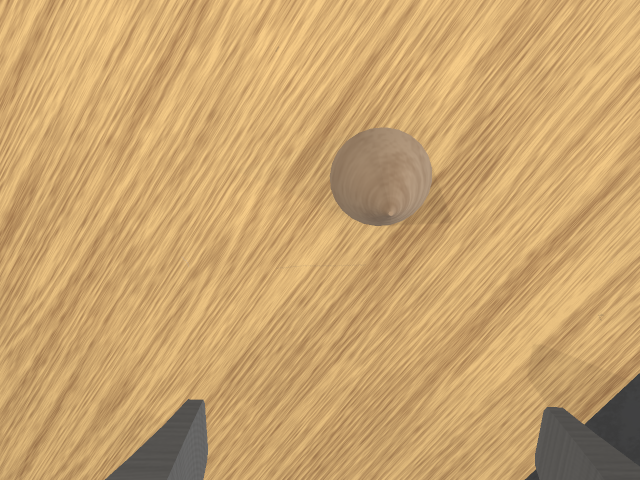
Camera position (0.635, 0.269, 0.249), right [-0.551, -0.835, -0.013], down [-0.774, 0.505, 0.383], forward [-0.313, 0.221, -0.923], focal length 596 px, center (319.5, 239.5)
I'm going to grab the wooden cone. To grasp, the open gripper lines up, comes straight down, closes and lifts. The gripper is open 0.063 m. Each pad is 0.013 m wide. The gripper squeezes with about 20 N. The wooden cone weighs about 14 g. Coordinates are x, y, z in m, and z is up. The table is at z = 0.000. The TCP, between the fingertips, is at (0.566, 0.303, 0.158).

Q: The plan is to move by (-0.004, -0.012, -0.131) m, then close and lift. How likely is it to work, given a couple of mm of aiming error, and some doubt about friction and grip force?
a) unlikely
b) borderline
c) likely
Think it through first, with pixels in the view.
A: Open fingertips: (301, 194) and (463, 197)
Their height above the table: 0.028 m
Way in: clear.
The fingers overlap it by 0.017 m from their tips.
Width at the pads: 0.017 m
Once gripped, the pads press on it about 25° from head-on.
Weight: about 14 g
Center of mass: (383, 186), 0.001 m horizontally from the middle of where it's gripped
The pads can hold that.
Answer: c

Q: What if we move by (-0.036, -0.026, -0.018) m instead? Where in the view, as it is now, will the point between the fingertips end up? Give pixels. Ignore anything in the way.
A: (547, 434)

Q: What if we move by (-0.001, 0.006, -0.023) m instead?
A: (343, 375)

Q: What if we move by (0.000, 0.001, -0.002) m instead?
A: (368, 423)

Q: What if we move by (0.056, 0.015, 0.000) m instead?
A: (117, 238)

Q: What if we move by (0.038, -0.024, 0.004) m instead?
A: (379, 214)

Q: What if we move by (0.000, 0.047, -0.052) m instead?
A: (220, 378)

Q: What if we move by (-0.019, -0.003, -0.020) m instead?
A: (421, 423)
